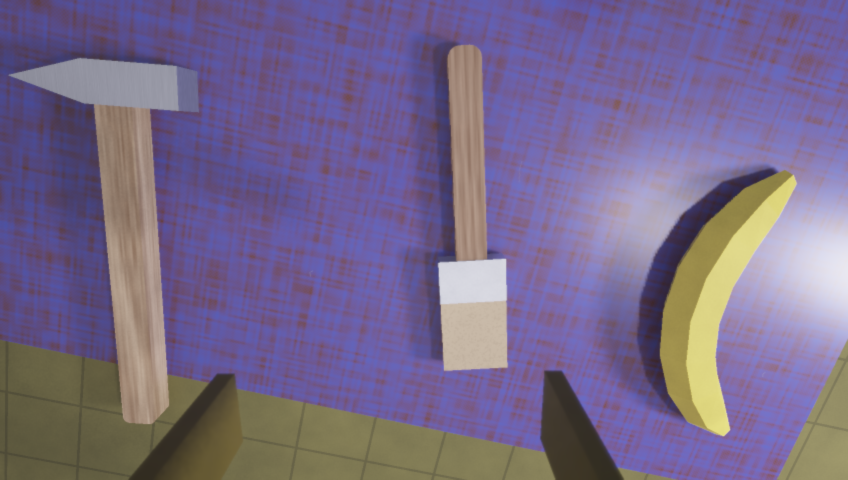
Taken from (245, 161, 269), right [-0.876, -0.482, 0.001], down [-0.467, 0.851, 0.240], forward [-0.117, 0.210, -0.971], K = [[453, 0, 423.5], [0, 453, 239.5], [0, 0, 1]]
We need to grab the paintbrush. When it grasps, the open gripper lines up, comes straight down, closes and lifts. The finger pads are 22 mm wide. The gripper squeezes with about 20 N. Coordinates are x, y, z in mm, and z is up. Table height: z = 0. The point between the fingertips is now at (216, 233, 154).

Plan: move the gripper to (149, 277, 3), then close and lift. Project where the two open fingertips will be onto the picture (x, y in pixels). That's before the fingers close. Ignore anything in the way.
(401, 362) and (534, 361)

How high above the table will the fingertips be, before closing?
3 mm

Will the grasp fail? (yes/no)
no
